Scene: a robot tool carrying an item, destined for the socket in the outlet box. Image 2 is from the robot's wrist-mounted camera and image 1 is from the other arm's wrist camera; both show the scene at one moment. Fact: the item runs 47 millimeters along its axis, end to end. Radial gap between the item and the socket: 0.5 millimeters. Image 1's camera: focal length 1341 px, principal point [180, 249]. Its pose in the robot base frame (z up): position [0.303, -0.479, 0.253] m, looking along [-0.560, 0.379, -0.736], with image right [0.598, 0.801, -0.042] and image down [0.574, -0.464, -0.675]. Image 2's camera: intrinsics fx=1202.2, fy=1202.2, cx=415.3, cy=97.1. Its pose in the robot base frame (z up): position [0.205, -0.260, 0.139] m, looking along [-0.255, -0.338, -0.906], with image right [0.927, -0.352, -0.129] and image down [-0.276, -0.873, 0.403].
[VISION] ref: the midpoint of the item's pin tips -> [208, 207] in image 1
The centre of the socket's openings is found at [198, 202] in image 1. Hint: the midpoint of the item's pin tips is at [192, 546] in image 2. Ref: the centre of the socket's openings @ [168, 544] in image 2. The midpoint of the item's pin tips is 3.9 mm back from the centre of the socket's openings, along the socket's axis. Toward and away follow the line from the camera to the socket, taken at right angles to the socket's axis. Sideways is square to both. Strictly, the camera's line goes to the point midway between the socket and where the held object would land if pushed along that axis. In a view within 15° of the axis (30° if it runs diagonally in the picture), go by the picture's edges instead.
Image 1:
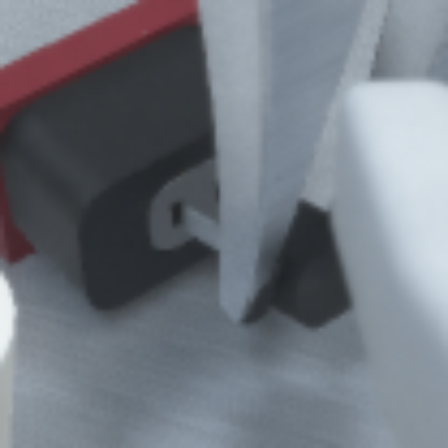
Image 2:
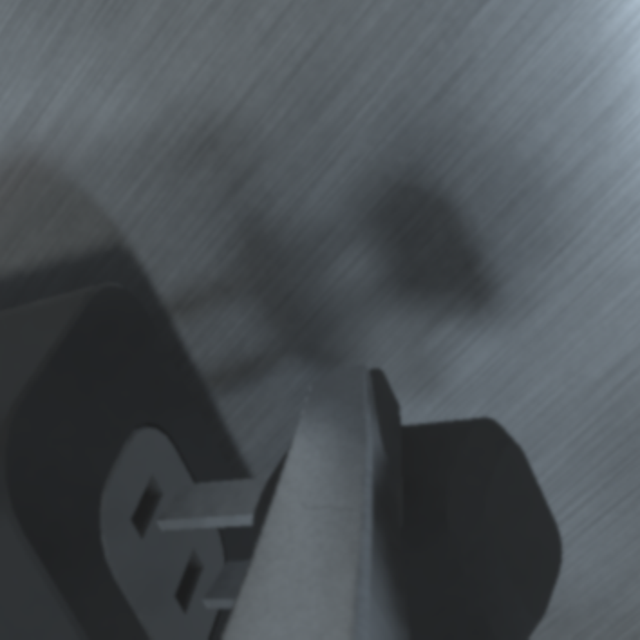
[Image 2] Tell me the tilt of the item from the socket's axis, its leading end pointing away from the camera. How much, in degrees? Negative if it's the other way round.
12
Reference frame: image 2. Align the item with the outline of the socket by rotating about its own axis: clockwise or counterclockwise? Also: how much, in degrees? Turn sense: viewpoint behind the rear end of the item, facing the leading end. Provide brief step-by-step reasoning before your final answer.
Across its leading end, its midline runs from [167, 502] to [217, 589]
Matched to the socket, that would run from [166, 503] to [218, 587]
So it's rolled about 2° clockwise
Final answer: counterclockwise, 2°
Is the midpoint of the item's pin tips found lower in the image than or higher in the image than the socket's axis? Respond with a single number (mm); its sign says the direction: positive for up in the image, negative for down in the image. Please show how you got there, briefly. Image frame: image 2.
Leading end at [192, 546], socket at [168, 544]
Gap along the axis ≈ 3.9 mm
Pushed straight in, it lands at [165, 552]
Its miss has a component of 7.2 px down in the image
Scale that way ≈ 8.32 px/mm
Offset = 7.2 / 8.32 = 0.9 mm
Final answer: -0.9
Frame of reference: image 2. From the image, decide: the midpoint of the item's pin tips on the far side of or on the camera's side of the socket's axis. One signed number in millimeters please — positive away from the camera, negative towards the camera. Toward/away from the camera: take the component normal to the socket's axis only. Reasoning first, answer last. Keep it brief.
Image 2: leading end at [192, 546], socket at [168, 544]
Image 1: leading end at [208, 207], socket at [198, 202]
Let g be the gap along the axis, d the offset away from image 2's camera, and s the offset downward in image 2
s ≈ 0.9 mm
In image 2 it looks 2.9 mm out along the axis: 0.86 g + 0.5 d = 2.9
In image 1 it looks -0.7 mm across the axis (down is positive): 0.93 d + 0.36 s = -0.7
Solving: g = 4.0 mm, d = -1.1 mm
Final answer: -1.1
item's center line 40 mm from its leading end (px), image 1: [326, 273]
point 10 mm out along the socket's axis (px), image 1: [224, 225]
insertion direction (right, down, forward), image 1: [-0.60, -0.57, 0.56]
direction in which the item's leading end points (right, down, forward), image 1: [-0.61, -0.37, 0.70]
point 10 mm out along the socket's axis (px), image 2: [238, 529]
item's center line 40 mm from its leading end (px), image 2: [471, 532]
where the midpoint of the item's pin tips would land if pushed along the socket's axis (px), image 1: [198, 198]
